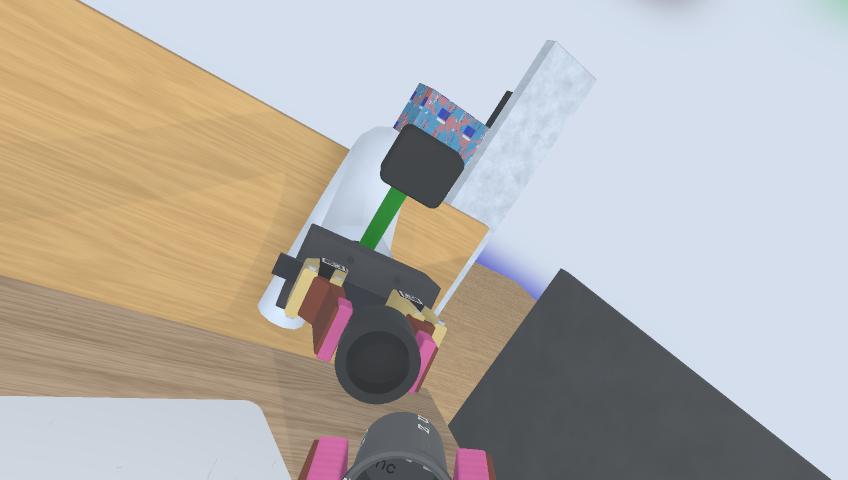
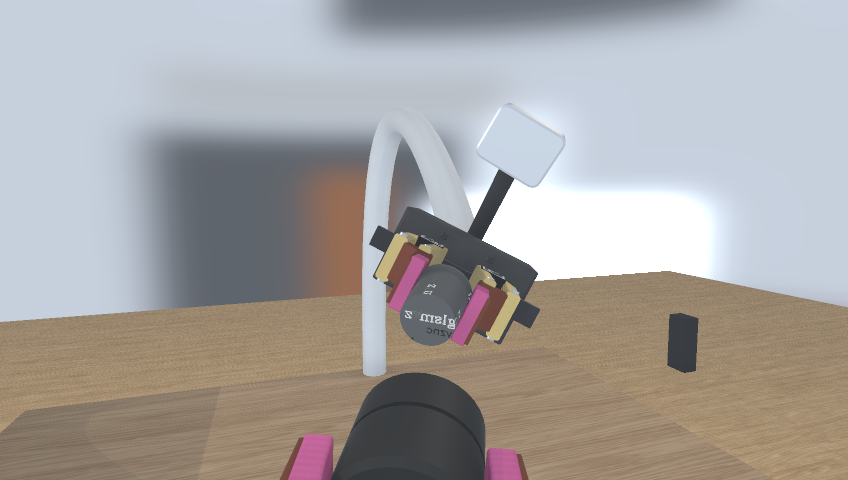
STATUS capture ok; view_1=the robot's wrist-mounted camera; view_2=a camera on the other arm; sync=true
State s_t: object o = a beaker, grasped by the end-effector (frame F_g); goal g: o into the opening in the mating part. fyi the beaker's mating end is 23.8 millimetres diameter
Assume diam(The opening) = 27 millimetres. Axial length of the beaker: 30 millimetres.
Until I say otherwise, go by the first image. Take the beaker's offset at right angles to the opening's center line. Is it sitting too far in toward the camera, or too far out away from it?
Too far out away from it

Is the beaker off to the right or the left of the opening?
It's off to the right.

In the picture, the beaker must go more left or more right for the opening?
More left

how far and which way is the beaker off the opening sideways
5.8 mm right

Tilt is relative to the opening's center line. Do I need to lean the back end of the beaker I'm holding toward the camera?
No.

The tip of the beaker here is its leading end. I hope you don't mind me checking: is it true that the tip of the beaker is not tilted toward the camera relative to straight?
Yes

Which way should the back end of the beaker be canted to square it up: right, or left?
It should be canted right.

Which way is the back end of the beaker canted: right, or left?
It's canted left.
